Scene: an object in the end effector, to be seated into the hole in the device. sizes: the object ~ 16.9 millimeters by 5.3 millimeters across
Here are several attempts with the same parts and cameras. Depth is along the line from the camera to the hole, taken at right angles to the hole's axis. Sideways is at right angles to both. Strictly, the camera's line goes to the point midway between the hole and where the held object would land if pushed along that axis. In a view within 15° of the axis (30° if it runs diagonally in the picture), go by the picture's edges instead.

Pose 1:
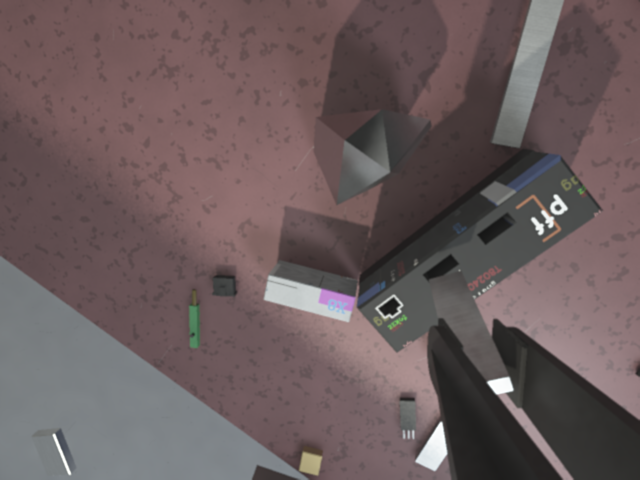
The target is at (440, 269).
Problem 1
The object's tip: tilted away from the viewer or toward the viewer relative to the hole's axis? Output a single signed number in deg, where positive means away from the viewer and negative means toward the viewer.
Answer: -2
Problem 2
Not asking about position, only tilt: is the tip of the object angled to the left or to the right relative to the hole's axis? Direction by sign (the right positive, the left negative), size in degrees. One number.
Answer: 2
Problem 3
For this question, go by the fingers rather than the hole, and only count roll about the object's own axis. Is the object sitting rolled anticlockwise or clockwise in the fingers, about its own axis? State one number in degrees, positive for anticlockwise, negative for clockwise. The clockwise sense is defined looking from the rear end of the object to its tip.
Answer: 21
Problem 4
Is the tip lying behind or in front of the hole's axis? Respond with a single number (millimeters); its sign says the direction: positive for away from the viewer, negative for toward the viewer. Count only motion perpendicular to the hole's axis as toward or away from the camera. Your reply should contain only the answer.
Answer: 1.8

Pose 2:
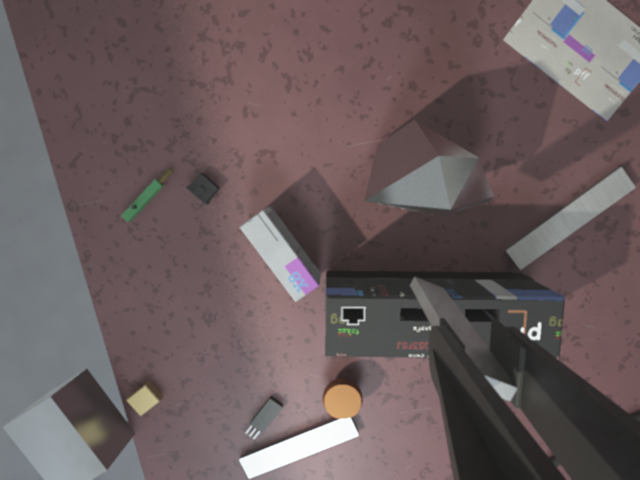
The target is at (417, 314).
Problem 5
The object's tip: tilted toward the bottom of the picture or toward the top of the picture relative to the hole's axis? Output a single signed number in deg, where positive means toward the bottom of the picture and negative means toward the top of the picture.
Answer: -5
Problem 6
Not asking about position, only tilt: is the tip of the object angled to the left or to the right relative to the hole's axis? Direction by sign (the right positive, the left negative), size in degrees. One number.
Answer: -1
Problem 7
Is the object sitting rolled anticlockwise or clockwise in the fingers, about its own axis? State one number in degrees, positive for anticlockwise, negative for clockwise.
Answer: -22
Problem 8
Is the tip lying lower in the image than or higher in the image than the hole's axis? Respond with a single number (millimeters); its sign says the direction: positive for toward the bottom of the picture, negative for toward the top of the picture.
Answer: -19.2

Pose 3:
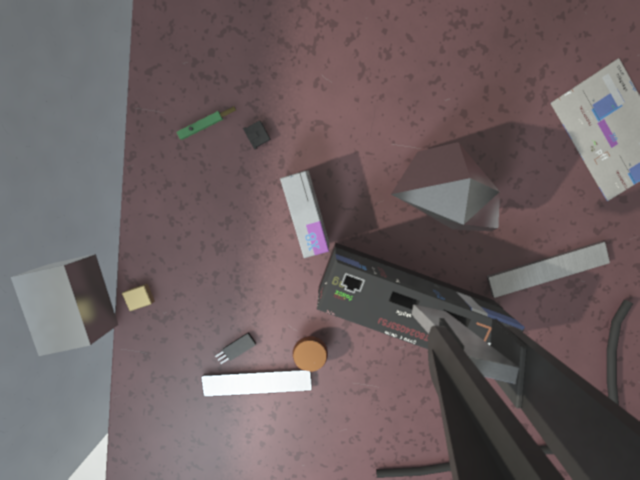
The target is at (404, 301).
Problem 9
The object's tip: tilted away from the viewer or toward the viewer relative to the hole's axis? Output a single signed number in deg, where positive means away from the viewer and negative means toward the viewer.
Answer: 7
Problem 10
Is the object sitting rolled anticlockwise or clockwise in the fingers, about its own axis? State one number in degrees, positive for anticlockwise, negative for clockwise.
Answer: -12
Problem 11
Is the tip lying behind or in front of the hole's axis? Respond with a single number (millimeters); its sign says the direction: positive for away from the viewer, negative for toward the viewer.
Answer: -6.5

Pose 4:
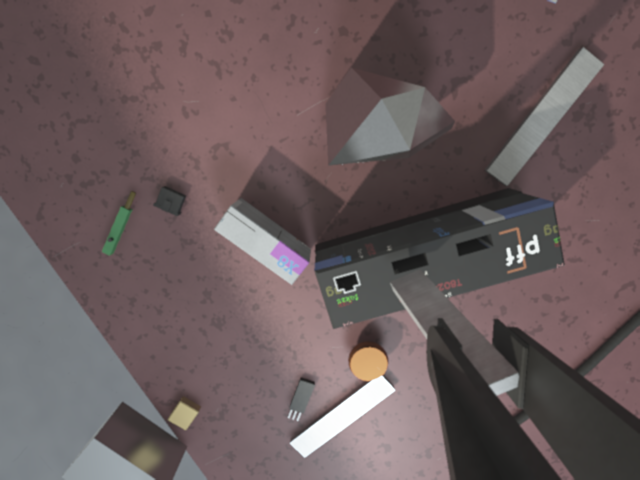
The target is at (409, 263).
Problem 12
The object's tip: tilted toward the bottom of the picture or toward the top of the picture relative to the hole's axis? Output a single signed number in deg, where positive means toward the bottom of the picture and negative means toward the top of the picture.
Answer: -4
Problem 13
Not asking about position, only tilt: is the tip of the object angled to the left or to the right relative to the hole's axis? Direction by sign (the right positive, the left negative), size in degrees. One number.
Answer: -8
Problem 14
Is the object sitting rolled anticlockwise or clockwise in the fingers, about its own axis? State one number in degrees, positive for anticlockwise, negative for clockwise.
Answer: 22
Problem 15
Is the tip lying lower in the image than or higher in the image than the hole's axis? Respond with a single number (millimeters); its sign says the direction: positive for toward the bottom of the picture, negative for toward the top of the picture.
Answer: 5.1

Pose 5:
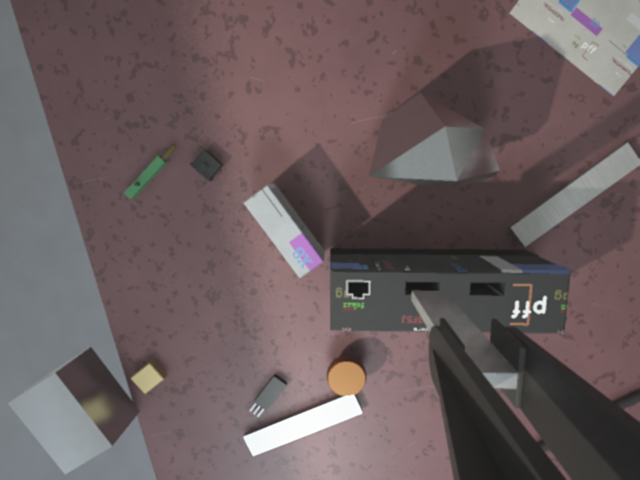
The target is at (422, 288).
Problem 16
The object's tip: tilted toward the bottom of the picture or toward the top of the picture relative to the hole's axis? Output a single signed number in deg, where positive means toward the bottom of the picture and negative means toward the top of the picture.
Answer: 0
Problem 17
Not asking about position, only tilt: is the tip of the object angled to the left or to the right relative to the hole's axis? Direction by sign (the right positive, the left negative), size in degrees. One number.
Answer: 0
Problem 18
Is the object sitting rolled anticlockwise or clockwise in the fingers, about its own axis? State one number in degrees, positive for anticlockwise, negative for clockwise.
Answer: 0
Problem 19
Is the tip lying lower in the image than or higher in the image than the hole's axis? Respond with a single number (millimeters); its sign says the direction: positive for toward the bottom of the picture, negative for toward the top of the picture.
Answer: 0.0

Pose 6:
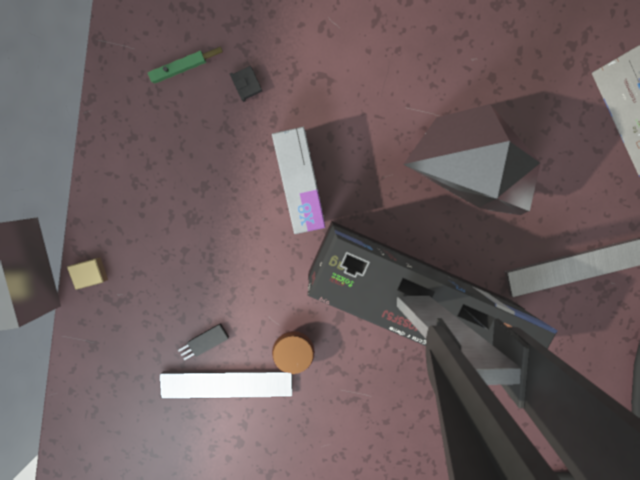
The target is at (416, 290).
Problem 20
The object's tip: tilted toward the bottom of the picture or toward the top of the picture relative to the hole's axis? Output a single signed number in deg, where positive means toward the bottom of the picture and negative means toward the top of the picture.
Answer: 2
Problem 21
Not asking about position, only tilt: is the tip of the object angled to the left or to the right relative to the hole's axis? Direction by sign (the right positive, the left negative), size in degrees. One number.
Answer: -4
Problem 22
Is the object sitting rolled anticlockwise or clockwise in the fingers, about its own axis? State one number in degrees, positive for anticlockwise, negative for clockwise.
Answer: 0
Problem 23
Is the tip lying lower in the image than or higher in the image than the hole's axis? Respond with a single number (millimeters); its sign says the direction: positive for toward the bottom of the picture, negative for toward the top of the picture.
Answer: 4.8

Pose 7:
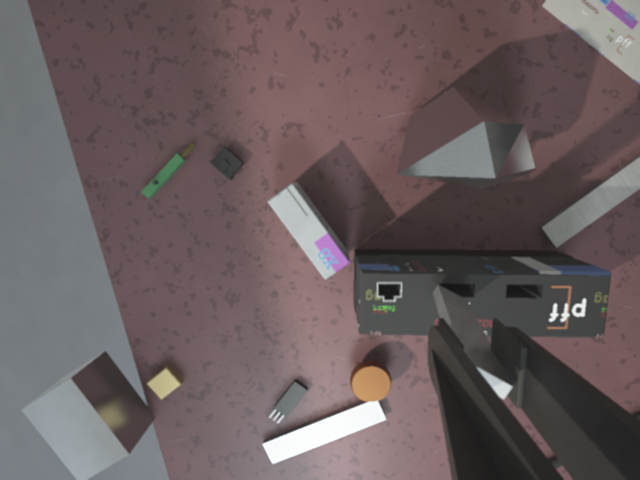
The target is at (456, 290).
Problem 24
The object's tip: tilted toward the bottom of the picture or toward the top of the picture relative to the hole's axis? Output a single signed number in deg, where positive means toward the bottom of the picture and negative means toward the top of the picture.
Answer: 0
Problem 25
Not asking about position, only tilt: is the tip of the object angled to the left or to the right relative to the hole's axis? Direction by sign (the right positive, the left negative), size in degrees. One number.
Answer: 8
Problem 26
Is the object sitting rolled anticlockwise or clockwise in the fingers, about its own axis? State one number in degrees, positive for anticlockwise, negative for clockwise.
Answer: -27
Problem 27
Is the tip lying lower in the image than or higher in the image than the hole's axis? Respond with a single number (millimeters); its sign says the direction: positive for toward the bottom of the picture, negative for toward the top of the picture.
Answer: 1.7

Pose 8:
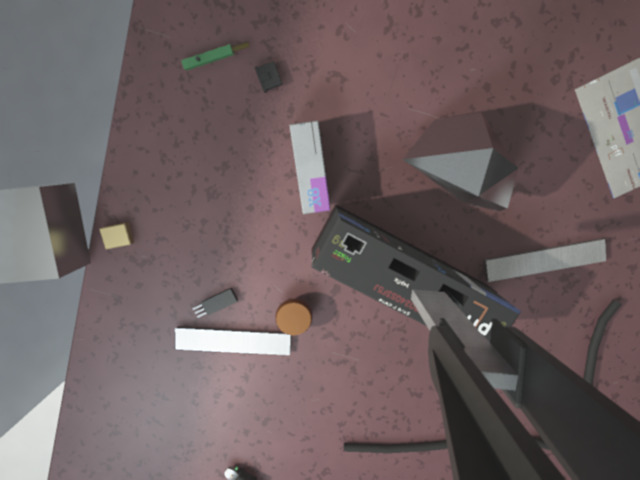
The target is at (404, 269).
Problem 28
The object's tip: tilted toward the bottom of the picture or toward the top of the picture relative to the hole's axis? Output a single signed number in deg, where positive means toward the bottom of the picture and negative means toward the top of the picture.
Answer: 2
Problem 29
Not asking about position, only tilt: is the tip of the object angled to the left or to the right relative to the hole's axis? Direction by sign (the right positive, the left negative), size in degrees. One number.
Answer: 2
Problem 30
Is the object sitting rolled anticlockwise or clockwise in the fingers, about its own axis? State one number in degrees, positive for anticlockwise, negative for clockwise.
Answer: -5
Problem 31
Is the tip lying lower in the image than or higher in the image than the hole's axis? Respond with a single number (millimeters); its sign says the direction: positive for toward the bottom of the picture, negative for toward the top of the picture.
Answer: 2.4
